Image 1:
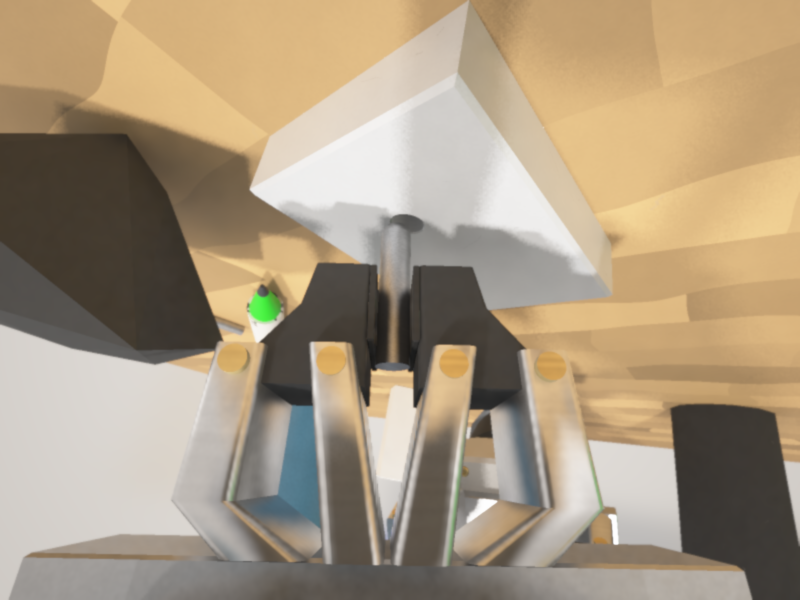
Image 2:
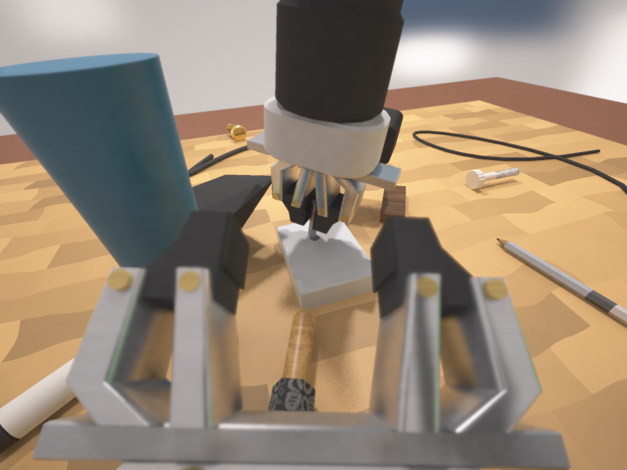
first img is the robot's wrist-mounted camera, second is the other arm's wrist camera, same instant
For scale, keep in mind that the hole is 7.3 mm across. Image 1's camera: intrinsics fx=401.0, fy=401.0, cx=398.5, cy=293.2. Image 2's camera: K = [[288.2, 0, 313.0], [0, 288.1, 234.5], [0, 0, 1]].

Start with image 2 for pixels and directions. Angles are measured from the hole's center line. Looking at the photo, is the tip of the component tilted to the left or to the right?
To the left.
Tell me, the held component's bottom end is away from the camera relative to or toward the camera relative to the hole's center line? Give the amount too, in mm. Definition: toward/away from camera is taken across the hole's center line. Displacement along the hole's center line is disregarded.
0.5 mm away
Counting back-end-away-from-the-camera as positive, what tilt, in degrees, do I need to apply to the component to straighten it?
2 degrees
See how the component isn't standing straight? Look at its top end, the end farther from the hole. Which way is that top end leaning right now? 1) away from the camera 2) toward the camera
2
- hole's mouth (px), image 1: (407,224)
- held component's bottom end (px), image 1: (396,225)
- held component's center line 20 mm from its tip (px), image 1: (394,308)
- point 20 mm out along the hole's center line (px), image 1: (391,307)
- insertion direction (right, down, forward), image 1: [0.17, -0.91, 0.38]
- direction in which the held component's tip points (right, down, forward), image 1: [0.02, -0.91, 0.42]
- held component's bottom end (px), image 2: (311,237)
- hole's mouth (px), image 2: (314,237)
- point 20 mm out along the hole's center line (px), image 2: (313,215)
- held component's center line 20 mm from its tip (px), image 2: (314,215)
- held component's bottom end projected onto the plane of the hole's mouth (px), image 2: (311,237)
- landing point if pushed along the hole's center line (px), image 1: (396,224)
